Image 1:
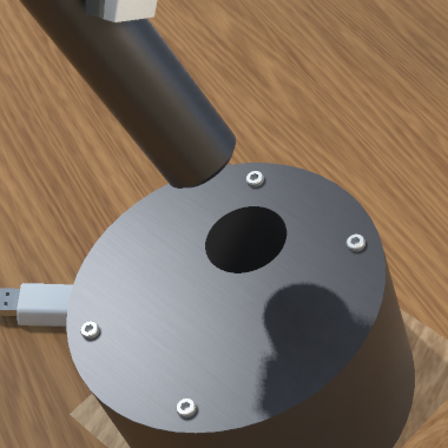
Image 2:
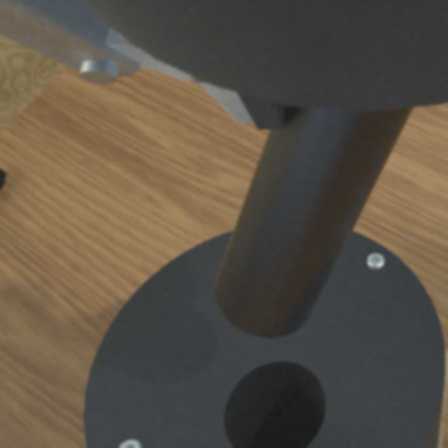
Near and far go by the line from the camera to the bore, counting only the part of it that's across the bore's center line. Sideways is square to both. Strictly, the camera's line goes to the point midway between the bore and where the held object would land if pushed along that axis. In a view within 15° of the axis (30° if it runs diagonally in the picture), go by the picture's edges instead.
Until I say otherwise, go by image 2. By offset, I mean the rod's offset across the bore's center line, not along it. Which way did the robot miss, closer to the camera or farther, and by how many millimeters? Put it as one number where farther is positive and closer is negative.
+3.0 mm

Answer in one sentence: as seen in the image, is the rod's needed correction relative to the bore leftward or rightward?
Its needed correction is leftward.

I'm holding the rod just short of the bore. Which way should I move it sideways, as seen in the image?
Left.

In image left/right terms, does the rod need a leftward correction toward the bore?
Yes

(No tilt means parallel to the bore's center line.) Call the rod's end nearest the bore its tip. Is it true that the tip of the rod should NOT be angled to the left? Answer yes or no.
yes

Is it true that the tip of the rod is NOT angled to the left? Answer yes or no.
no

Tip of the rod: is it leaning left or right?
Left.
